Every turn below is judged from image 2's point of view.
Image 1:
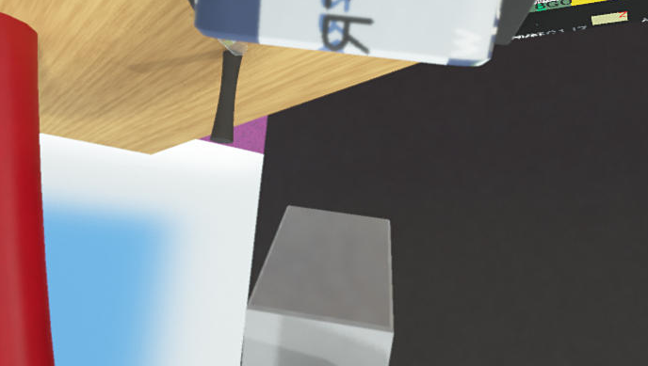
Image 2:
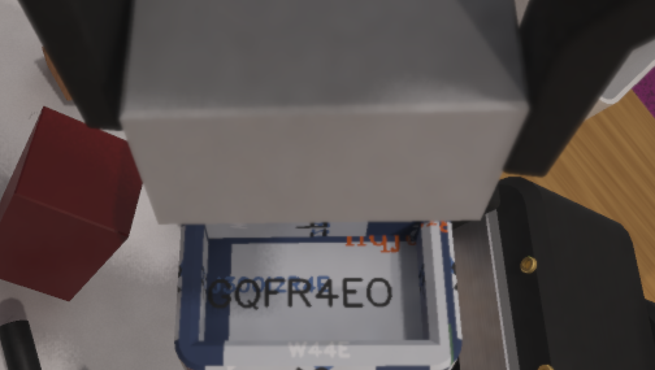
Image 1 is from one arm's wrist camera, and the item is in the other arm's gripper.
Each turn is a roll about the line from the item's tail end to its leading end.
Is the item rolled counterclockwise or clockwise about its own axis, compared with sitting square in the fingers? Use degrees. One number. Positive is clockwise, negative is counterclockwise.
-8.9
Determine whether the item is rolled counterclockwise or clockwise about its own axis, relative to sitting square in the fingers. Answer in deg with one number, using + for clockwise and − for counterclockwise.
-8.9
